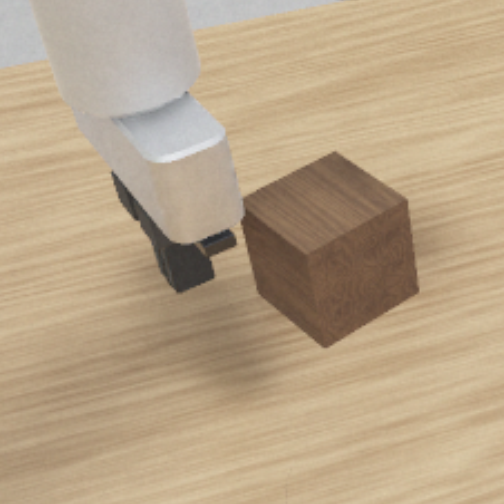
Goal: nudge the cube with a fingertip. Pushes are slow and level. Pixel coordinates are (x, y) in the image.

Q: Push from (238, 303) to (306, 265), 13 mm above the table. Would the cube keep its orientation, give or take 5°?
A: No

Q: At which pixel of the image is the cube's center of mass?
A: (329, 247)

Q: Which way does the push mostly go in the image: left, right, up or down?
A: right
